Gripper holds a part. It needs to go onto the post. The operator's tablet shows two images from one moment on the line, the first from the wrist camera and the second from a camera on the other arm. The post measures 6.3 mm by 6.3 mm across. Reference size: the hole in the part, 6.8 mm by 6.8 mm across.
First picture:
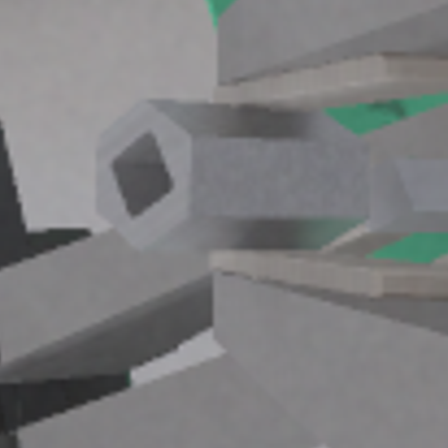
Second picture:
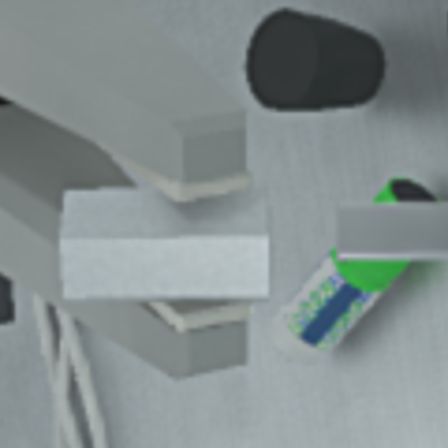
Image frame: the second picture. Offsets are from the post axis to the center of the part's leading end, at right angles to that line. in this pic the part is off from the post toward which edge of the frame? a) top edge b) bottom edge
b
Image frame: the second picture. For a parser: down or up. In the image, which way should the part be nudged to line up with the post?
up
